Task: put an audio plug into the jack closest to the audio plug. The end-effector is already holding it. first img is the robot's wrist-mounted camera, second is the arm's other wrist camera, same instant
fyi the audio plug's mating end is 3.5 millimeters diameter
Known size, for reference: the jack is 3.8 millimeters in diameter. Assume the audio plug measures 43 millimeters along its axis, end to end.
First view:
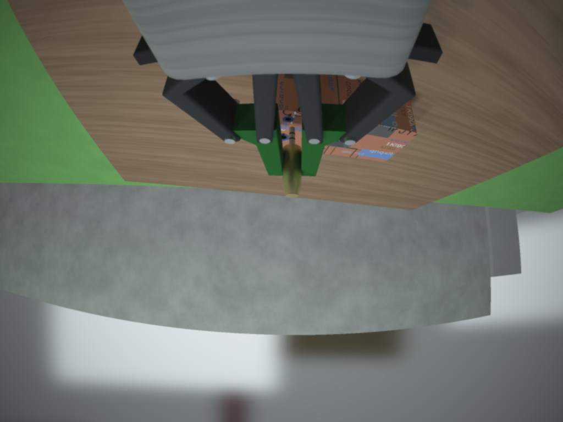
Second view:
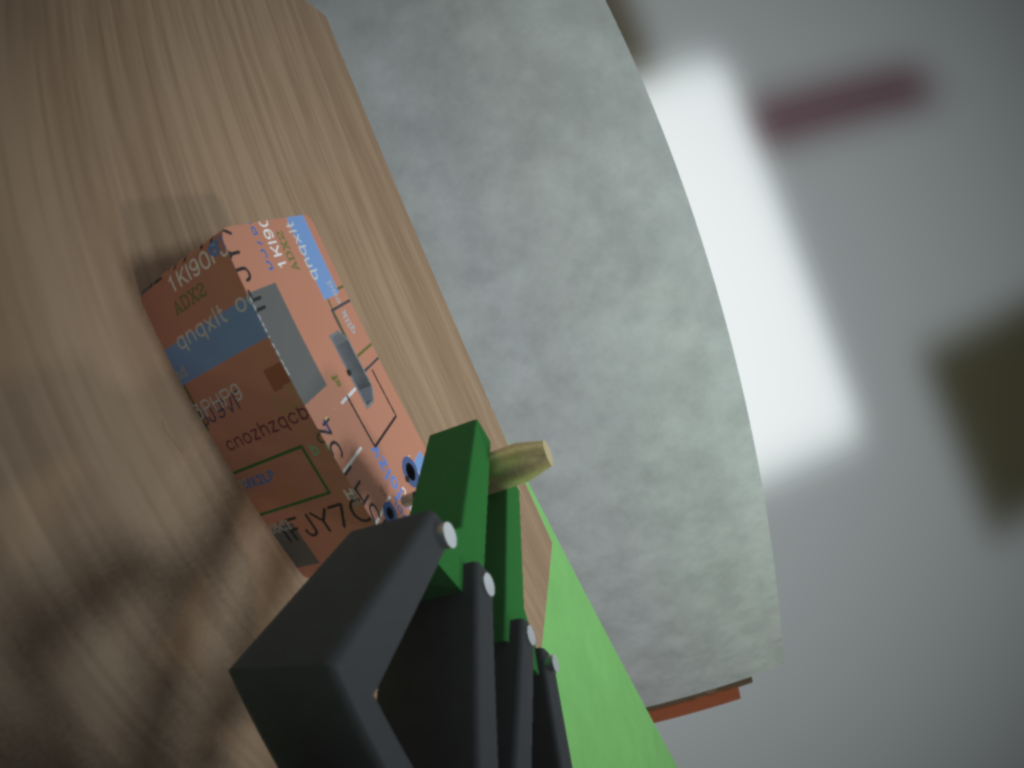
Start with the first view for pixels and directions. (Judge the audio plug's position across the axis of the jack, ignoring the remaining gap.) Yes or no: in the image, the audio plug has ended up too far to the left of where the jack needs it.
No
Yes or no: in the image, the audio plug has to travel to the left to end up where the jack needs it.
Yes
